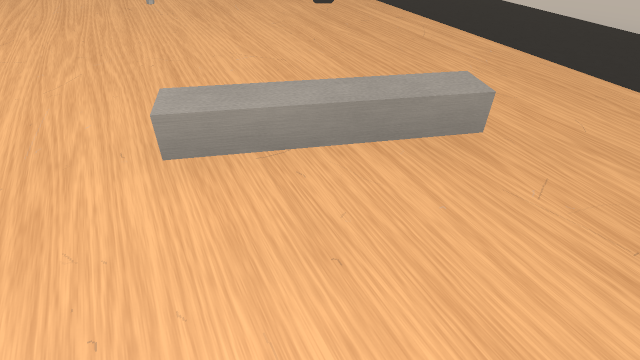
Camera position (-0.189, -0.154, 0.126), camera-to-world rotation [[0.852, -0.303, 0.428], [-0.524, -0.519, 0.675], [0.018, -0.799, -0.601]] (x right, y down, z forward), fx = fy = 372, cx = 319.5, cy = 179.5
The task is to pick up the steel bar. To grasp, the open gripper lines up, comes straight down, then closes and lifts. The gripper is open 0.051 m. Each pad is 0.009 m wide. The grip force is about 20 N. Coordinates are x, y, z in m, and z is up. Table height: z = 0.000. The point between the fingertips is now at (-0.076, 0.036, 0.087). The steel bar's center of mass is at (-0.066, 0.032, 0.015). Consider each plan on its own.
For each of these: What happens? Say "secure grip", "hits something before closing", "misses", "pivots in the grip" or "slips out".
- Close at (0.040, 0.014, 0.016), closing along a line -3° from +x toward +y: hits something before closing
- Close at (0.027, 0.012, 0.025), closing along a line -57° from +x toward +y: slips out
